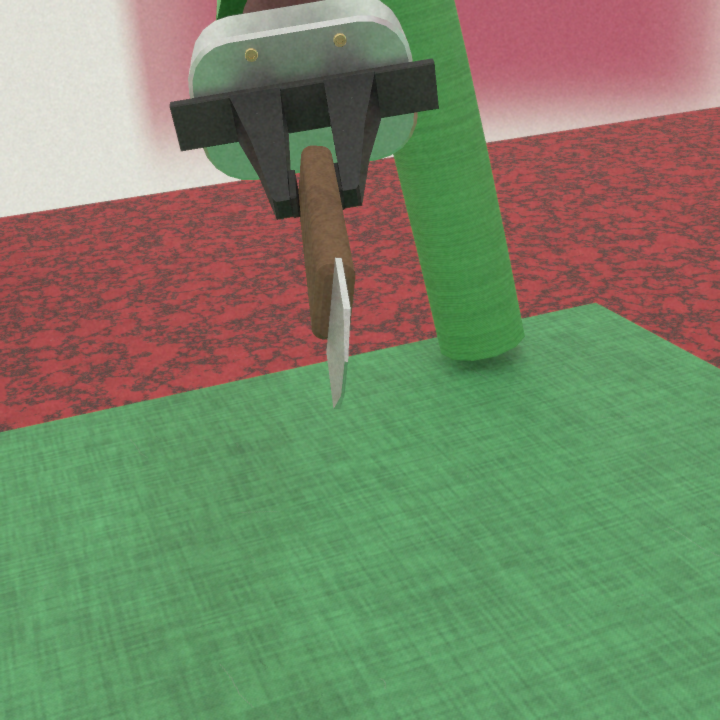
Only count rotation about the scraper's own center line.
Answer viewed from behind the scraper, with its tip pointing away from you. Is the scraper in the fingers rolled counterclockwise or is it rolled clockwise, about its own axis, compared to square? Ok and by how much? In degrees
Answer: 14 degrees counterclockwise
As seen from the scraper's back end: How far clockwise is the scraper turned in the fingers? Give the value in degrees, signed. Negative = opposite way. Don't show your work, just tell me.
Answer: -14
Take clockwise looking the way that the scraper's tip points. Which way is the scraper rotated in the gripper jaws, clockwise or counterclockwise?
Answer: Counterclockwise
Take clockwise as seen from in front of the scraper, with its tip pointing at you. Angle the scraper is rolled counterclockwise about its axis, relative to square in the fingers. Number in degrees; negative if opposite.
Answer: -14
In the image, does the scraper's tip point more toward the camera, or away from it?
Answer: Toward
